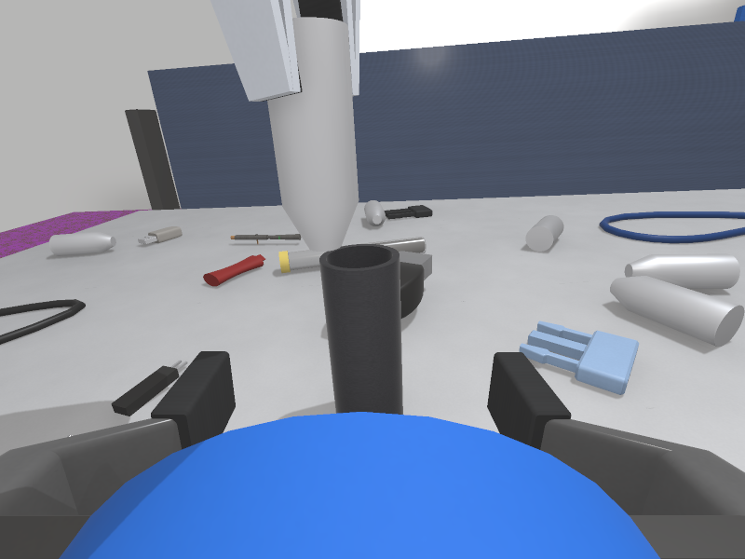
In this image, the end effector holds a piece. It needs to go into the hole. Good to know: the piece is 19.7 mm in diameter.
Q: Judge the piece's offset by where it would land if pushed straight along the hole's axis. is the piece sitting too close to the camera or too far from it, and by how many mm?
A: too close to the camera, 10.0 mm
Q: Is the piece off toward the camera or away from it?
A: toward
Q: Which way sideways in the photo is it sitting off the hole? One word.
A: left
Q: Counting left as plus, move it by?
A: -9.5 mm
